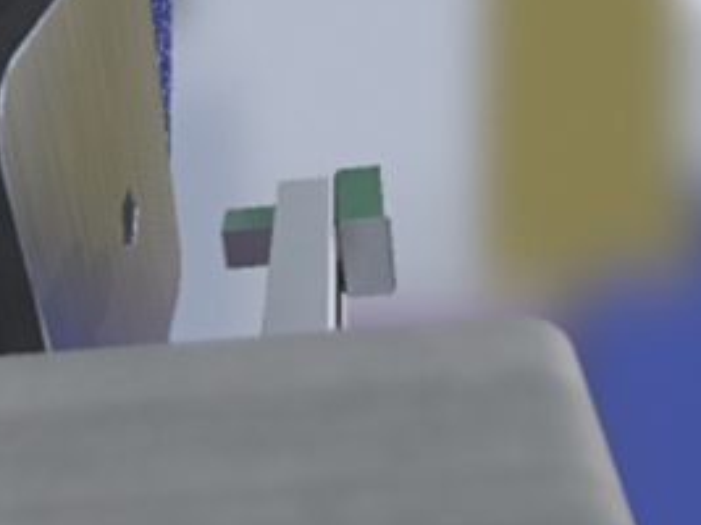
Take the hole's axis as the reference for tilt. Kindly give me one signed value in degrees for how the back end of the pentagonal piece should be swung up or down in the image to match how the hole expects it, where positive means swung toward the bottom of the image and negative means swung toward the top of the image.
+5°

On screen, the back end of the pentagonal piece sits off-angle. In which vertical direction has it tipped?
Up

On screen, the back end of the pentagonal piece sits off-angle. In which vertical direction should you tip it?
Down

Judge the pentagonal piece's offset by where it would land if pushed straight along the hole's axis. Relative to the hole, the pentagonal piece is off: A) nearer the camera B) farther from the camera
A

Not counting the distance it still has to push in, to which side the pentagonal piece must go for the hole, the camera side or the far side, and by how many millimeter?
To the far side, 4.6 mm.

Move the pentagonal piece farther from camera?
Yes

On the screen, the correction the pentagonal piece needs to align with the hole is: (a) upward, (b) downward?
(a) upward

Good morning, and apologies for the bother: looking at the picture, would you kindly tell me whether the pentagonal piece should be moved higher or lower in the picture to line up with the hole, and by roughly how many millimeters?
Higher, by 4.7 mm

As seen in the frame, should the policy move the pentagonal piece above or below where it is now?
Above
